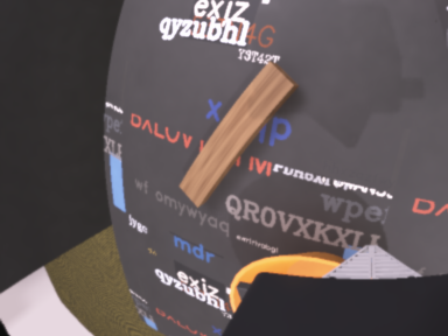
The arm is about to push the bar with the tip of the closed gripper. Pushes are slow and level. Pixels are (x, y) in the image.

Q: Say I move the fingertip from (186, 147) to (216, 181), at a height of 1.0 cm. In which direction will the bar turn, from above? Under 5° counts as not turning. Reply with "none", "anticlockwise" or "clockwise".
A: anticlockwise
